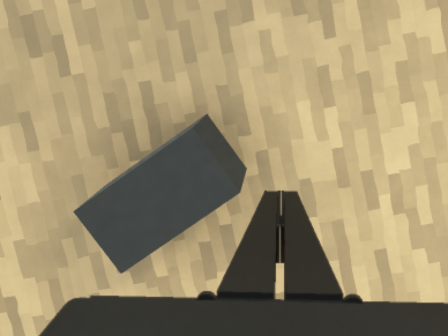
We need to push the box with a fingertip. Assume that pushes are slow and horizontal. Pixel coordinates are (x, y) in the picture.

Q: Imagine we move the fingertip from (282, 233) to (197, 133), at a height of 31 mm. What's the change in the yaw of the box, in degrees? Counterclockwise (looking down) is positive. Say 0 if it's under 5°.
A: 45
